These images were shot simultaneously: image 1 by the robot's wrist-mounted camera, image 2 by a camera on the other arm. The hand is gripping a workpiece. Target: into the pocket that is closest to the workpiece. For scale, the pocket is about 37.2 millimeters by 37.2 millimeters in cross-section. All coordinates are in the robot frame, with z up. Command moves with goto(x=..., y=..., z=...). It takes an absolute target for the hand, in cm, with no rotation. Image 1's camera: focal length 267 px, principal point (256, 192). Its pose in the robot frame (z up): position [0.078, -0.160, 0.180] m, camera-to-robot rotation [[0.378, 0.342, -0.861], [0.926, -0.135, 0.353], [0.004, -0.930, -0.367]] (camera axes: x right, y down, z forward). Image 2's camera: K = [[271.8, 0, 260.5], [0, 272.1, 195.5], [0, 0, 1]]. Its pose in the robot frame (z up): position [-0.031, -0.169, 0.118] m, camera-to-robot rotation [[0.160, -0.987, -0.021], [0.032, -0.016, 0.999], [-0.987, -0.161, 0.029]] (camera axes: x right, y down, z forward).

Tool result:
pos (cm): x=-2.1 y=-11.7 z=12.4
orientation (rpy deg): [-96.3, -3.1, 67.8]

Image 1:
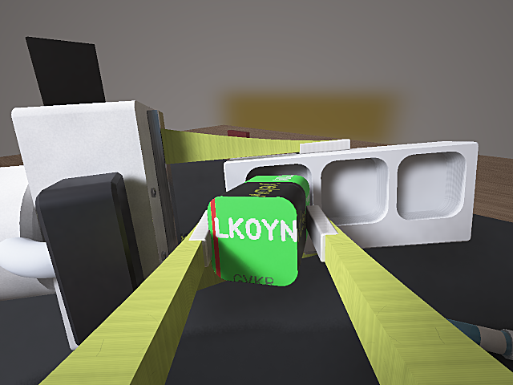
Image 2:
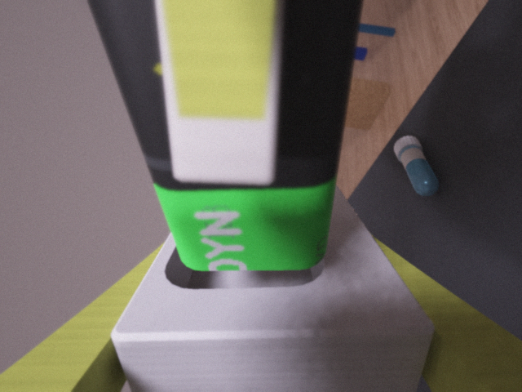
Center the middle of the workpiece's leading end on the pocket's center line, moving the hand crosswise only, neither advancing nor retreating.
goto(x=-2.1, y=-11.6, z=12.6)
